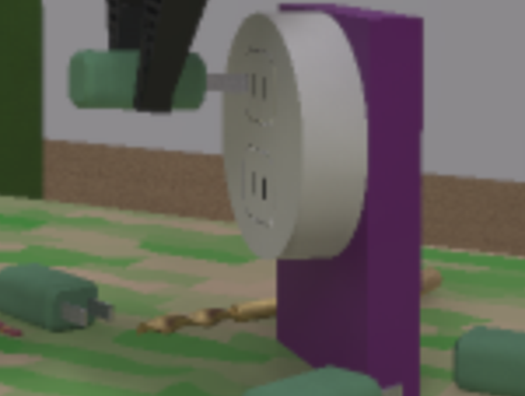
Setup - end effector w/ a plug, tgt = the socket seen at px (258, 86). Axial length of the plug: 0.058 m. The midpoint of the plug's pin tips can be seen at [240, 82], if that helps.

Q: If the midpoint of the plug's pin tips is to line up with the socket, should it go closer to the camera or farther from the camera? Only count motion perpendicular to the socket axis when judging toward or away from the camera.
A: Farther

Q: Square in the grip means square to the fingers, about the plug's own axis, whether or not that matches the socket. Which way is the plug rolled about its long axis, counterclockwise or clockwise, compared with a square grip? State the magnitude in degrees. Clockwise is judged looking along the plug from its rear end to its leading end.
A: Can't tell exactly from this view: probably between 13° clockwise and 27° counterclockwise. I'd look again from closer, or from another side.

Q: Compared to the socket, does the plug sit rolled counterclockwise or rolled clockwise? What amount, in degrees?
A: Can't tell exactly from this view: somewhere between 28° clockwise and 11° counterclockwise. I'd look again from closer, or from another side.

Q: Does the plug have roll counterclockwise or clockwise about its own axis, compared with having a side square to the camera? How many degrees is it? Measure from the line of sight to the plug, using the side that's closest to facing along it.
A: Hard to tell from this view: probably between 6° clockwise and 34° counterclockwise. A closer look or another angle would help.
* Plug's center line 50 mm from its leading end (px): [99, 79]
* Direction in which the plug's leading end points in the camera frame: [0.98, 0.03, 0.20]
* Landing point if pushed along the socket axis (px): [271, 82]
